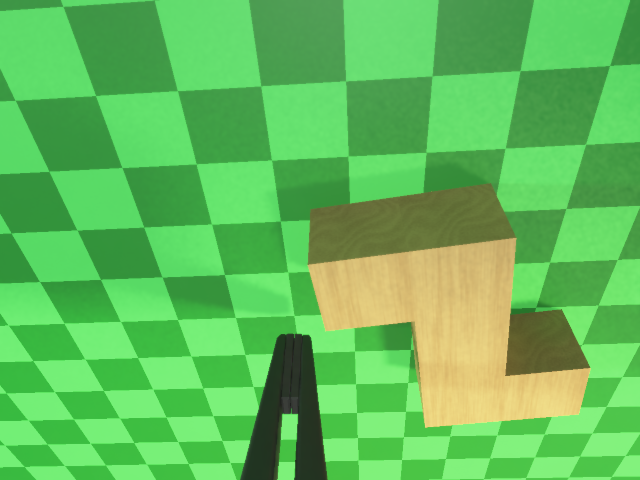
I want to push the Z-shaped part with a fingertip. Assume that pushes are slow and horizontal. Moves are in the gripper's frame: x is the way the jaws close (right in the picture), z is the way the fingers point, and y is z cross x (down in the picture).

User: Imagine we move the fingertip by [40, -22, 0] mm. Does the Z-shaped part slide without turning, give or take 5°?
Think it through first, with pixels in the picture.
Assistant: The push goes from [294, 341] to [441, 288].
In the picture, it goes mostly right.
The center of mass is at [454, 319].
The push's line passes above the center of mass.
Pushing right, above the center of mass, turns it clockwise.
Answer: No
